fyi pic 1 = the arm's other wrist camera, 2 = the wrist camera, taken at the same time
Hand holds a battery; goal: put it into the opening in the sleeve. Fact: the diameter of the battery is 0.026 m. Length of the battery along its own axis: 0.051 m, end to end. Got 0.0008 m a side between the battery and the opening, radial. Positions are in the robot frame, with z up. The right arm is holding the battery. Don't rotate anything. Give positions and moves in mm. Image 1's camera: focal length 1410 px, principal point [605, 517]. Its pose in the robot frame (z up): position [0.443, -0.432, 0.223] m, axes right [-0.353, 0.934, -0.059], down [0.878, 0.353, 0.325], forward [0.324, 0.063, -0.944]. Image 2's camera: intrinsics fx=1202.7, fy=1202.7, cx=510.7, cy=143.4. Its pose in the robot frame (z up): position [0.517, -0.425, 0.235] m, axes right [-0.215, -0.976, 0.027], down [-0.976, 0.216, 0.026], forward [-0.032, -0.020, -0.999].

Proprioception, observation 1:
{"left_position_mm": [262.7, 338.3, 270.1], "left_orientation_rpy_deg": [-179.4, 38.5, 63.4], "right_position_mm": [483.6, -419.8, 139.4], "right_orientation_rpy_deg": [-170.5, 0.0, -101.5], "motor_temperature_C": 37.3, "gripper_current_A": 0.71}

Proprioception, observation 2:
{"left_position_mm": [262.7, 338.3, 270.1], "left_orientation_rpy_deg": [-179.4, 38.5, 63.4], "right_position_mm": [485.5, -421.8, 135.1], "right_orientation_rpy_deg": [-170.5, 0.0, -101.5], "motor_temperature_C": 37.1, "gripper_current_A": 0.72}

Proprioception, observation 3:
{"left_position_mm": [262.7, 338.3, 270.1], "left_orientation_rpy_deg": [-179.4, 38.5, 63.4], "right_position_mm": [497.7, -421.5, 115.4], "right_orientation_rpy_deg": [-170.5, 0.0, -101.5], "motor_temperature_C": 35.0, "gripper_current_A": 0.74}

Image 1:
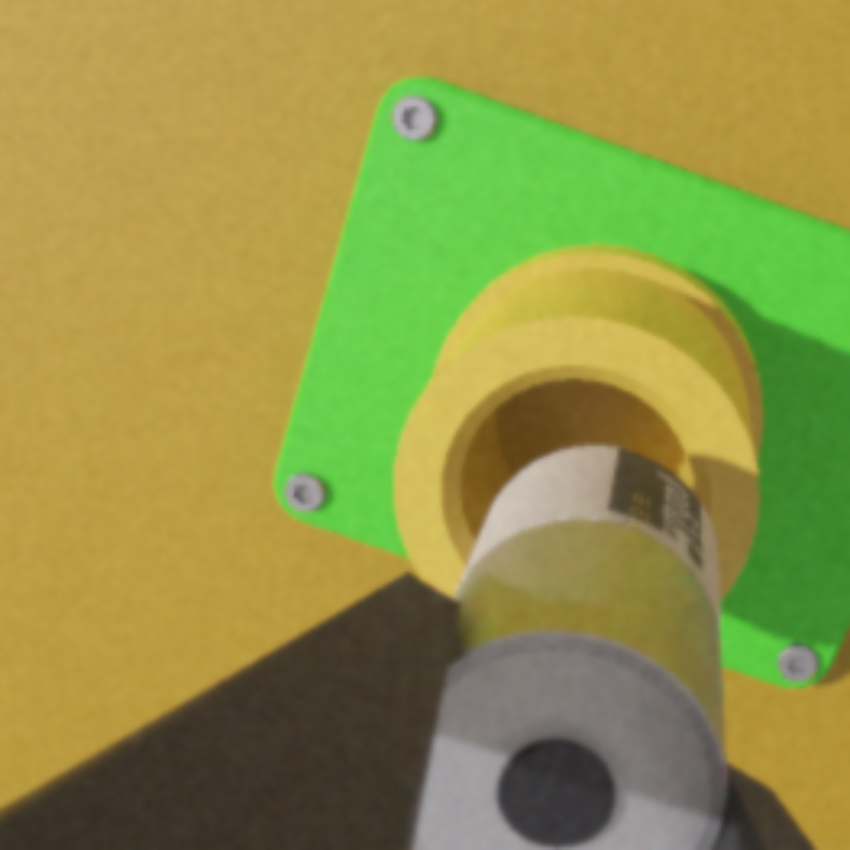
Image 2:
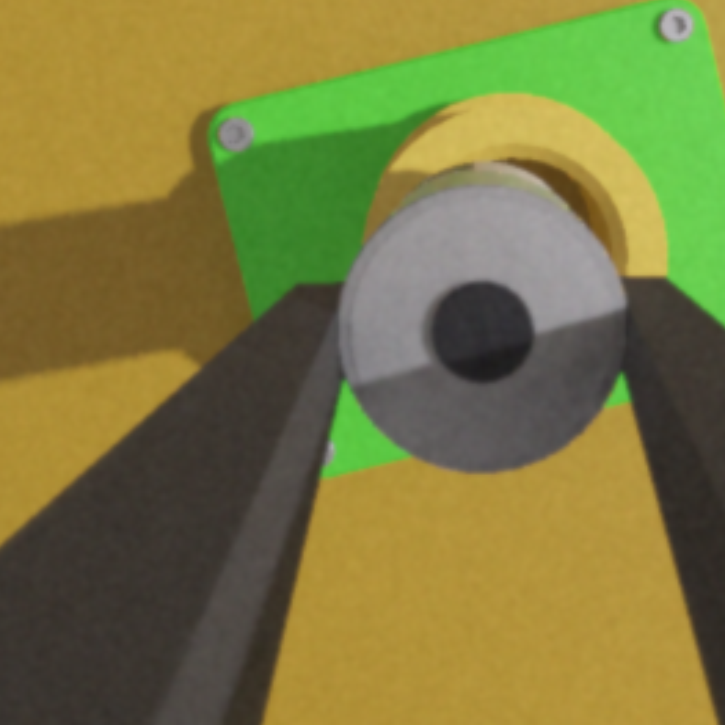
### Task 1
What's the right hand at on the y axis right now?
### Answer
-421.5
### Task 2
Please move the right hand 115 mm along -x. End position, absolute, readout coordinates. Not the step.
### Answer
[382.7, -421.5, 115.4]
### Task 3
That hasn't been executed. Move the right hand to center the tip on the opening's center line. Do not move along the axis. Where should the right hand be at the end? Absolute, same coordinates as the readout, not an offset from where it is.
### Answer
[495.9, -425.9, 115.4]
